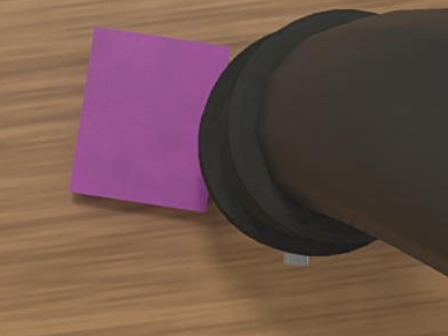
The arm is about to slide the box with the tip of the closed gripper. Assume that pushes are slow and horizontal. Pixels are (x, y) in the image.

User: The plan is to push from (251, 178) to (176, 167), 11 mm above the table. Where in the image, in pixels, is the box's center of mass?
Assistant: (150, 121)

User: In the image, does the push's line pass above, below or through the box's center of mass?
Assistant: Below it

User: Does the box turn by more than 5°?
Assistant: Yes.
